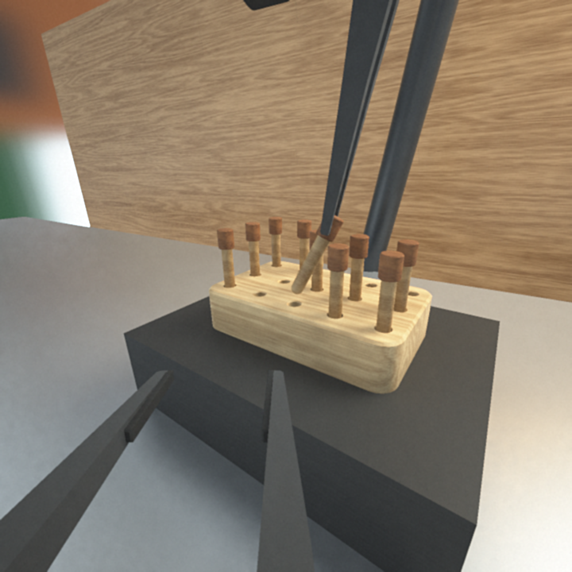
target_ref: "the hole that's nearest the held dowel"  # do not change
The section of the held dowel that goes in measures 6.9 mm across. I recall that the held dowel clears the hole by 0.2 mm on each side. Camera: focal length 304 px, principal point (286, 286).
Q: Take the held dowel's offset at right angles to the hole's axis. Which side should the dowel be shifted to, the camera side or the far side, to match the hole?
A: The far side, 2.8 mm.
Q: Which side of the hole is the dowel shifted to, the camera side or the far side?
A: The camera side, 2.8 mm.
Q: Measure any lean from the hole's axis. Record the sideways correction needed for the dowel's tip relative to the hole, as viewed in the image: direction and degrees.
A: Right, 26°
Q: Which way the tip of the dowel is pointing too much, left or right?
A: It points too much to the left.
